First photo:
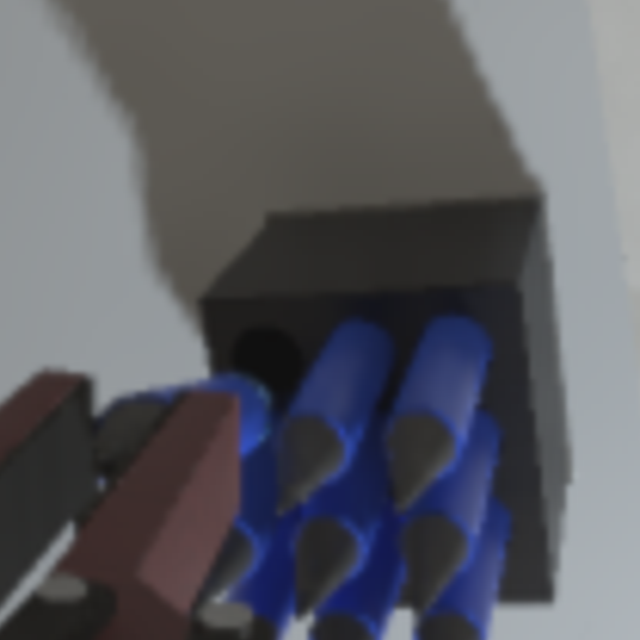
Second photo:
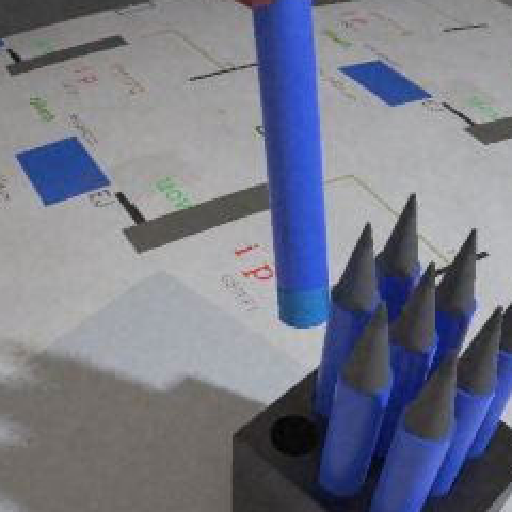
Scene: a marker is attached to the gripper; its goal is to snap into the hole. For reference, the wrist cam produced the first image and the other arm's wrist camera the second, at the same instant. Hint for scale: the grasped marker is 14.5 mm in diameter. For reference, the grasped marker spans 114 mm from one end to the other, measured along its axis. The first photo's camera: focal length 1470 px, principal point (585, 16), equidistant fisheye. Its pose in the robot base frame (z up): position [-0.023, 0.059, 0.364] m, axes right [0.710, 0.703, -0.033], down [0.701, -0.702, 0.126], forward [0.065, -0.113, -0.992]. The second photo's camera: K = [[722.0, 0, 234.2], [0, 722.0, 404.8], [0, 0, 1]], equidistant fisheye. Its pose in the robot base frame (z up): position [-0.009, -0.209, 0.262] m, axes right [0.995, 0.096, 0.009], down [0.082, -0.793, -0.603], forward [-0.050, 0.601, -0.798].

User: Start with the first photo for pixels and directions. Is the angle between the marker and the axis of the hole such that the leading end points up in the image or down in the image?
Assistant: Down
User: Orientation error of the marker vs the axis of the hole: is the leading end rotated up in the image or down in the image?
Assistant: Down
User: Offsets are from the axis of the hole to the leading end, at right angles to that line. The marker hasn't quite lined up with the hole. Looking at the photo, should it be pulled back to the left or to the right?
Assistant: It should be pulled back to the left.
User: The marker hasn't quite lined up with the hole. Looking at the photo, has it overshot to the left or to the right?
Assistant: It has overshot to the right.
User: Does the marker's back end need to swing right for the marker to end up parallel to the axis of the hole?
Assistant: No
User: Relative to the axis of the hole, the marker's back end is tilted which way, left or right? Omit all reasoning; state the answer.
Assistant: Right
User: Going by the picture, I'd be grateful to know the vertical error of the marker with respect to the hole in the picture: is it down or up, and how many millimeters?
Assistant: Up, 6.6 mm
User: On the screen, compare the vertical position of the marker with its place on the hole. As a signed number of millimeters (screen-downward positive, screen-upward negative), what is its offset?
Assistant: -6.6 mm
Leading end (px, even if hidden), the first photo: (235, 412)
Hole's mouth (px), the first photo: (267, 360)
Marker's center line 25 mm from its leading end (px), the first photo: (215, 420)
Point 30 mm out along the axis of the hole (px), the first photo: (231, 413)
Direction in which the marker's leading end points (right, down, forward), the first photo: [-0.10, 0.21, 0.97]
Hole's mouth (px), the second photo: (294, 435)
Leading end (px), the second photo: (304, 318)
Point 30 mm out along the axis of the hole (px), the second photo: (302, 376)
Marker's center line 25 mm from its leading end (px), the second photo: (299, 234)
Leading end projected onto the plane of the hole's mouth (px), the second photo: (293, 414)
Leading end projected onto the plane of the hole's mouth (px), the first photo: (289, 333)
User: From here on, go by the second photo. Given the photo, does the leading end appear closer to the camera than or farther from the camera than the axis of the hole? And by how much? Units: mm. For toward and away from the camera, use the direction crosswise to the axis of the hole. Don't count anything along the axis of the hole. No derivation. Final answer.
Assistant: 8.4 mm farther
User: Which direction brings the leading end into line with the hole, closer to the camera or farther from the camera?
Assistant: Closer
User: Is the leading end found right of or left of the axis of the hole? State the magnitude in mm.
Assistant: 1.4 mm left
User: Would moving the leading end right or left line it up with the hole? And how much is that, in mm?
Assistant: 1.4 mm right
